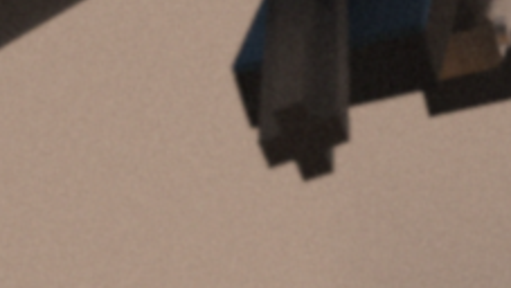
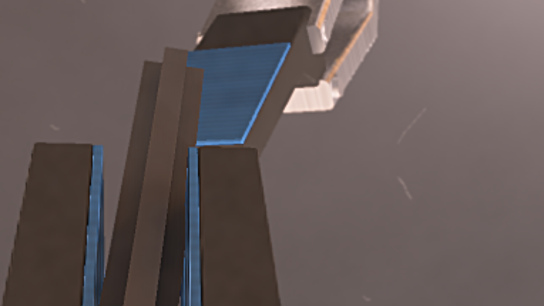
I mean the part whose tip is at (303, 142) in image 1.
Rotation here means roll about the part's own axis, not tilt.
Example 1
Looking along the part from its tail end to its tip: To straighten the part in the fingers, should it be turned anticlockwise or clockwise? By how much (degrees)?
5 degrees anticlockwise

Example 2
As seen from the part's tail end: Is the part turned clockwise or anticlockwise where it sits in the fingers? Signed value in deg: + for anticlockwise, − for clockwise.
-5

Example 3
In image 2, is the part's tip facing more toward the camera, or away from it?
away
